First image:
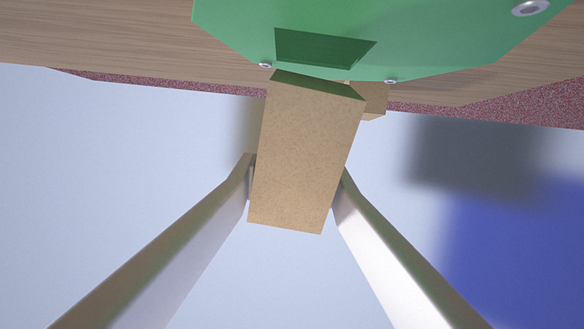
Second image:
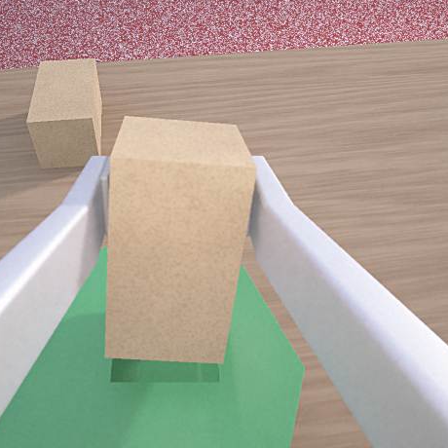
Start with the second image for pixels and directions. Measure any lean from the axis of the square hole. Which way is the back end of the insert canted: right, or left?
It's canted right.

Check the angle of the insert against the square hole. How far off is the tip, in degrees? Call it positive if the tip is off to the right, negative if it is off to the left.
-6°

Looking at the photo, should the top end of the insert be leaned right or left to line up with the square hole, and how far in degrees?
Left, 6°

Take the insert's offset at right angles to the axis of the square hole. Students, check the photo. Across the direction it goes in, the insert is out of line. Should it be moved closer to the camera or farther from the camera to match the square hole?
Farther

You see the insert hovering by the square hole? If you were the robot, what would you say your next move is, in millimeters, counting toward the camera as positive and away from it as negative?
-1.9 mm

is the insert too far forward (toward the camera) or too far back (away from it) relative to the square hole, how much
too far forward, 1.9 mm

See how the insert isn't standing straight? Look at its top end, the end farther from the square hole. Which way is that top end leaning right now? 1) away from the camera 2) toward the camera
1
